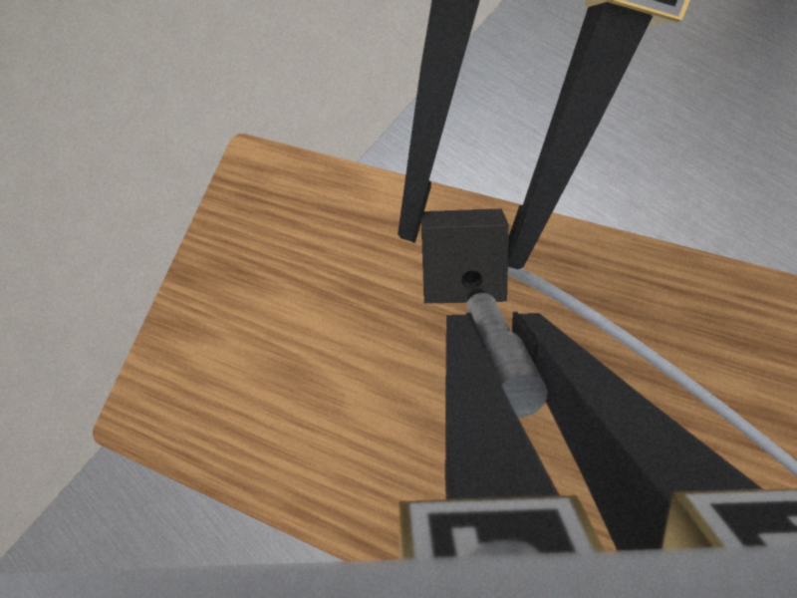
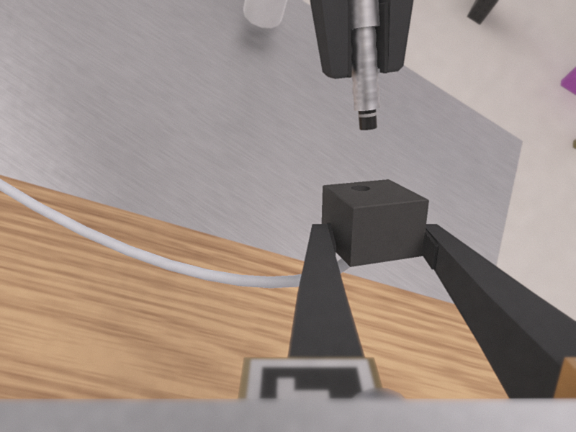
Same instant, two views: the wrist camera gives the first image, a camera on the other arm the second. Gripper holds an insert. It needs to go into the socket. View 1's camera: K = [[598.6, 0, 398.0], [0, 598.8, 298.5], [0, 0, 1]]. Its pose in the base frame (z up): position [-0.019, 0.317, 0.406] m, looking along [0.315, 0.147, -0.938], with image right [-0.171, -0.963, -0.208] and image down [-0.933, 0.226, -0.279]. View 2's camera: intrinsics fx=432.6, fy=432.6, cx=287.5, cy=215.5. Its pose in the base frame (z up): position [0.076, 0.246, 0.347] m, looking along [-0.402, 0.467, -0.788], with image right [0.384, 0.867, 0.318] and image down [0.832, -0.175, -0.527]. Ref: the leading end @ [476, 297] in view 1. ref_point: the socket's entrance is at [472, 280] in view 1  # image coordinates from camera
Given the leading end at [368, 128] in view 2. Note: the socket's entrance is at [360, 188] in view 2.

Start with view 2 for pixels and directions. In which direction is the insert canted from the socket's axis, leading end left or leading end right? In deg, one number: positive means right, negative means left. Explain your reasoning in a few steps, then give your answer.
Leading end at [368, 128]
20 mm back along its center line: [362, 45]
If it were straight, that would be at [373, 44]
The difference has a component of 10.9 px left
At about 4.21 px/mm, that's 10.9 / 4.21 = 2.6 mm
Its back end leans asin(2.6 / 20) = 7° that way, so its leading end points right
Answer: 7

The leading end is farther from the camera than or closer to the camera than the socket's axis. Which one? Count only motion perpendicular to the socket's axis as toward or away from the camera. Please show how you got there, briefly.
View 2: leading end at [368, 128], socket at [360, 188]
View 1: leading end at [476, 297], socket at [472, 280]
Let g be the gap along the axis, d the offset away from view 2's camera, and s the offset to the right in view 2
s ≈ 1.0 mm
In view 2 it looks 15.3 mm out along the axis: 0.96 g + 0.29 d = 15.3
In view 1 it looks 3.9 mm out along the axis: 0.36 g + 0.75 d - 0.56 s = 3.9
Solving: g = 16.5 mm, d = -2.0 mm
Answer: closer

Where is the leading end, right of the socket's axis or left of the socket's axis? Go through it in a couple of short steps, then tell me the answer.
Leading end at [368, 128], socket at [360, 188]
Gap along the axis ≈ 16.6 mm
Pushed straight in, it lands at [364, 190]
Its miss has a component of 3.7 px right
Scale that way ≈ 3.72 px/mm
Offset = 3.7 / 3.72 = 1.0 mm
Answer: right

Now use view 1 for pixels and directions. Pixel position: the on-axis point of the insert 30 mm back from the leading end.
[509, 368]

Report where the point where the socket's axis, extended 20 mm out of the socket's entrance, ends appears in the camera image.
[477, 312]

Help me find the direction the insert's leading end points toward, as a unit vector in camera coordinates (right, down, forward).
[-0.07, -0.42, 0.90]

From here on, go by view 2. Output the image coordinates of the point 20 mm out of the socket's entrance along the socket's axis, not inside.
[365, 114]

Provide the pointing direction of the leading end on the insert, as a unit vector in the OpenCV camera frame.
[0.13, 0.93, 0.34]

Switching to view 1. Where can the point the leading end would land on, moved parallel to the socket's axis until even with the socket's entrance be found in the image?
[472, 272]
